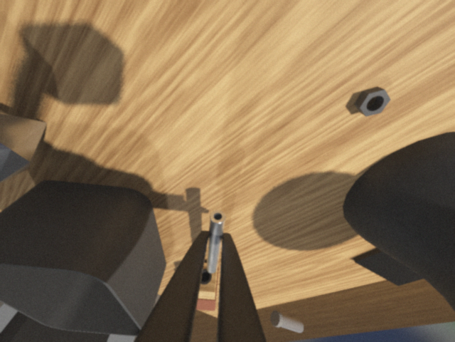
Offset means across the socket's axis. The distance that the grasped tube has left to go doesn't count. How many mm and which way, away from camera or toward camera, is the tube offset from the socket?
8.8 mm toward the camera.
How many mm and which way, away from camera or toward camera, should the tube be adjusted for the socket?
8.8 mm away from the camera.
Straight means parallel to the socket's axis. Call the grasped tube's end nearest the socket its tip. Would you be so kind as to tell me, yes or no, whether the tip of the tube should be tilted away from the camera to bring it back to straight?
No
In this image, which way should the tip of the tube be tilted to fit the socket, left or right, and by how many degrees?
Right, 2 degrees
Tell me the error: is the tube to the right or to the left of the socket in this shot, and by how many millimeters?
To the right, 7.6 millimeters
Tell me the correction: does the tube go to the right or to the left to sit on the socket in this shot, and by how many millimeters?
To the left, 7.6 millimeters
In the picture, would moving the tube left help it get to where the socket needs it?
Yes
